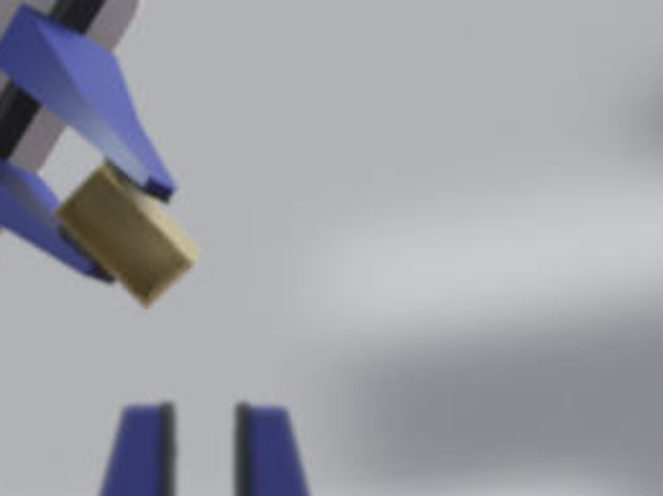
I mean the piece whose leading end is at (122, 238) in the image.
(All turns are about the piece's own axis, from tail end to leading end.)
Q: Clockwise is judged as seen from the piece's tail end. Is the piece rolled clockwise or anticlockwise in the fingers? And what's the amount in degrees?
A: 13° anticlockwise
